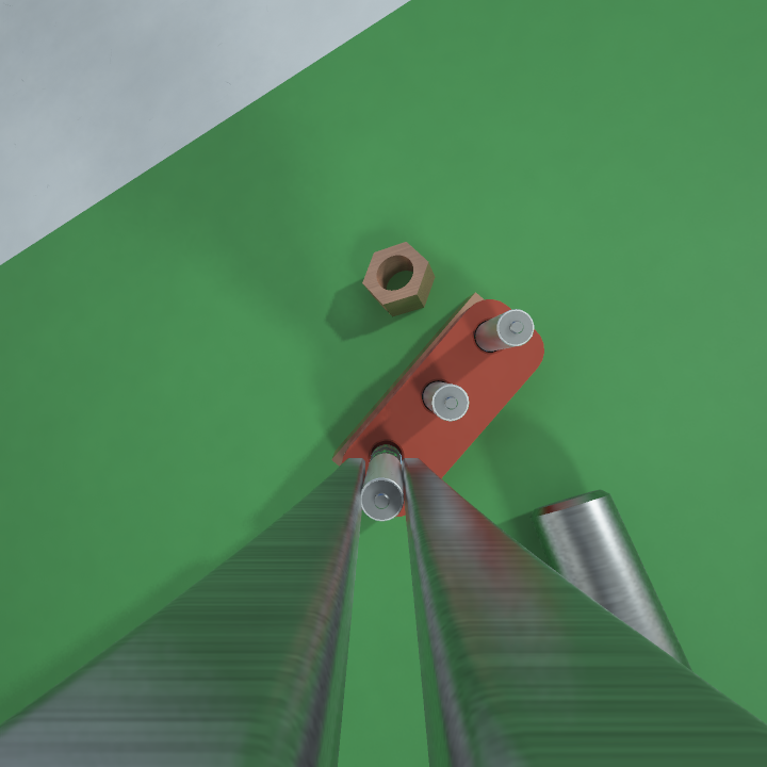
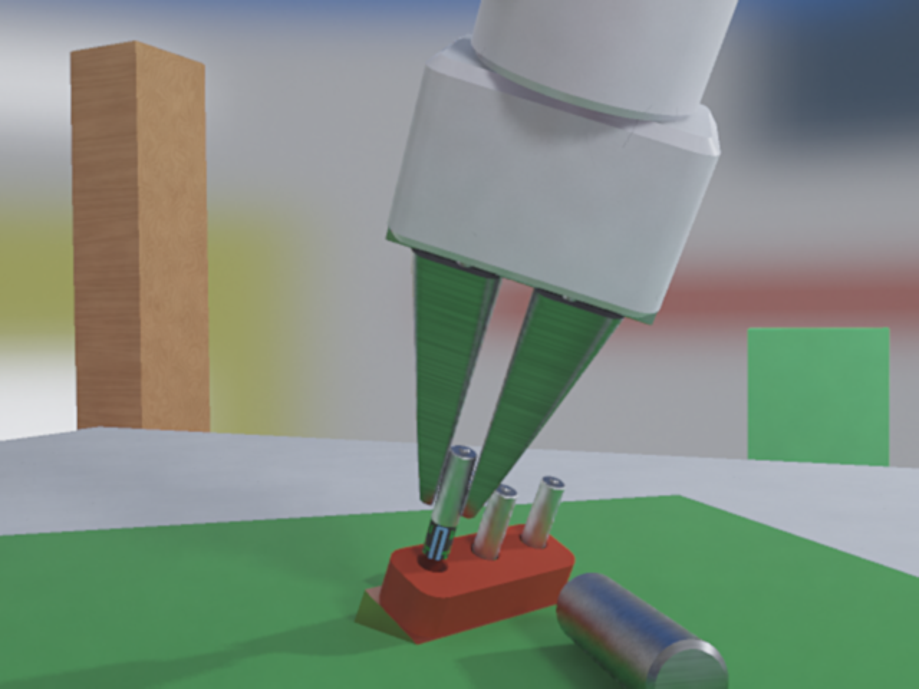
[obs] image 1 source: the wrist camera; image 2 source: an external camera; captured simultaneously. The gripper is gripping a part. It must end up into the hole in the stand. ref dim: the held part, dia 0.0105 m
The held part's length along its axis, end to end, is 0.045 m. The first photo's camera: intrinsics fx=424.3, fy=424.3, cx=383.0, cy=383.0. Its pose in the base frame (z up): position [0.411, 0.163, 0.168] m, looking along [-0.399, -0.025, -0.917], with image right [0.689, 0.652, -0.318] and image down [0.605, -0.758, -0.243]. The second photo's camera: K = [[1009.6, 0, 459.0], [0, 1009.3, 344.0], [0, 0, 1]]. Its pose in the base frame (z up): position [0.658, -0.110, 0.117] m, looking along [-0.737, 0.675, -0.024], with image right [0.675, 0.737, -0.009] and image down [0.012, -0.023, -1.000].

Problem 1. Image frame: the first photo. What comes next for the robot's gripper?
It's lined up and straight, so slide it straight in.
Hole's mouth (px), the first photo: (386, 457)
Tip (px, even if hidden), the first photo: (386, 459)
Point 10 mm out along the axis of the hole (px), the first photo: (386, 463)
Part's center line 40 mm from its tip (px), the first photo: (382, 495)
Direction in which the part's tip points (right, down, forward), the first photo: [0.03, -0.04, 1.00]
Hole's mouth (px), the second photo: (432, 563)
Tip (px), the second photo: (435, 553)
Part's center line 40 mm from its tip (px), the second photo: (461, 460)
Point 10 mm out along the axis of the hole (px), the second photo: (439, 540)
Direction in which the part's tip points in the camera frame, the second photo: [-0.24, 0.91, 0.33]
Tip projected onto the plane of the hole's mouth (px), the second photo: (432, 563)
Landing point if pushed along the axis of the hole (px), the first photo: (386, 457)
